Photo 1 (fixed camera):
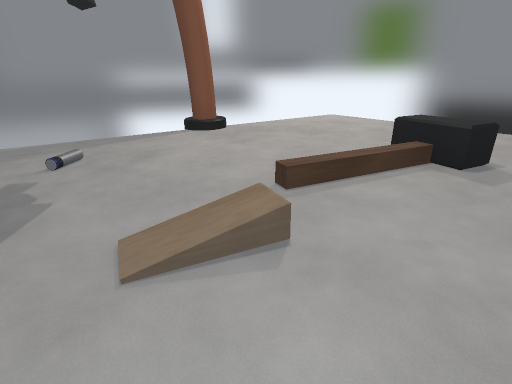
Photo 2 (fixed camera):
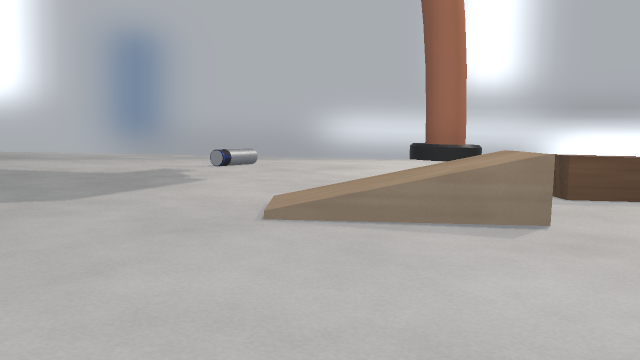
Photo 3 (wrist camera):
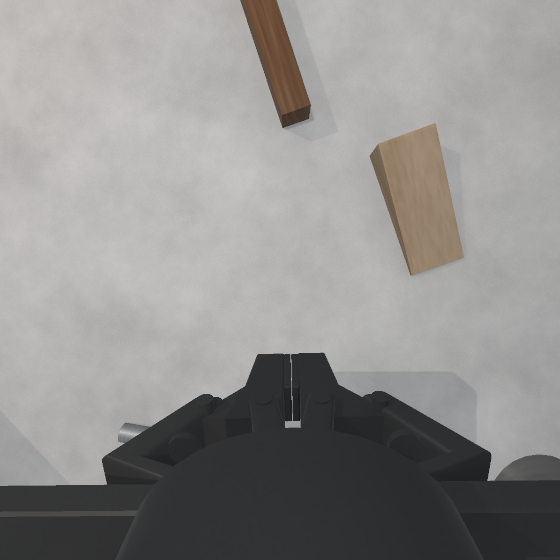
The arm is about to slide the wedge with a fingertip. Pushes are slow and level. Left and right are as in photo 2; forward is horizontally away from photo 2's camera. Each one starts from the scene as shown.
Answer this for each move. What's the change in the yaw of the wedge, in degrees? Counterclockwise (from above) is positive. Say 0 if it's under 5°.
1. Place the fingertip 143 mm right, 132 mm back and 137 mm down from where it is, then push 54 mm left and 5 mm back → -14
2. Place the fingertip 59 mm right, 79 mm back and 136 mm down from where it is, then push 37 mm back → 0
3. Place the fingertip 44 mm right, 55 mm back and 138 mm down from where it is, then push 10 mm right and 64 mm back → 25
